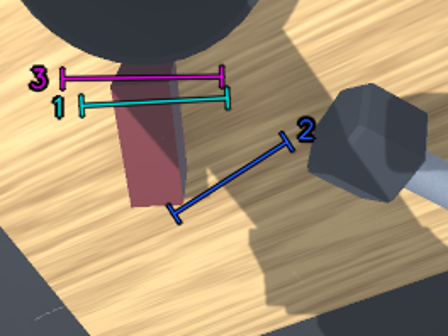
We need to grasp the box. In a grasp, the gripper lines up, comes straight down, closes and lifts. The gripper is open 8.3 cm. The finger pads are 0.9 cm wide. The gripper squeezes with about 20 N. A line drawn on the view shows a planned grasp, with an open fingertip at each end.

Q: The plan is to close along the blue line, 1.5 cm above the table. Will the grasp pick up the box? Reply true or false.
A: false
